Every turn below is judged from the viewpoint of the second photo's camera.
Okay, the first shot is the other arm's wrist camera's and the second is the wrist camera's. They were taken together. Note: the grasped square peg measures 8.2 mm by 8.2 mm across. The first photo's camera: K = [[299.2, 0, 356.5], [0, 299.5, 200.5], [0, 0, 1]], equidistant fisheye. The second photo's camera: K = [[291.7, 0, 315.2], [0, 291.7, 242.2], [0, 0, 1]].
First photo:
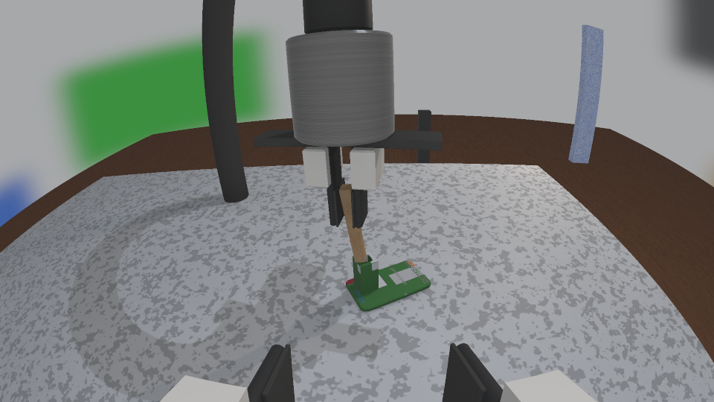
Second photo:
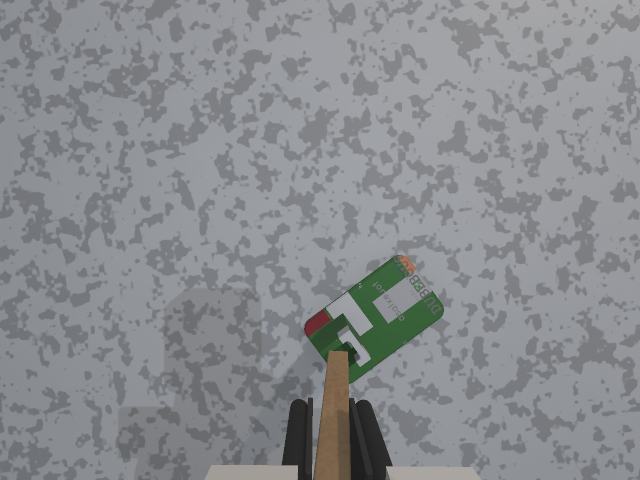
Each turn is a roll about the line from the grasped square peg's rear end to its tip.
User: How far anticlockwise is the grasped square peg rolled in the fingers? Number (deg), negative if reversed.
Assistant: 0
